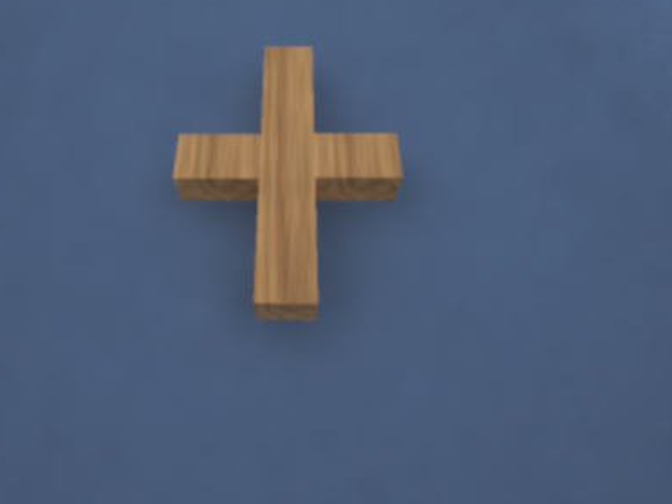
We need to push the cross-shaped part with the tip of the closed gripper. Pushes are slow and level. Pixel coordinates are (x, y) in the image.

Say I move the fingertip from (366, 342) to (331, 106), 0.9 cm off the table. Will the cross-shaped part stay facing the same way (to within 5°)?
No
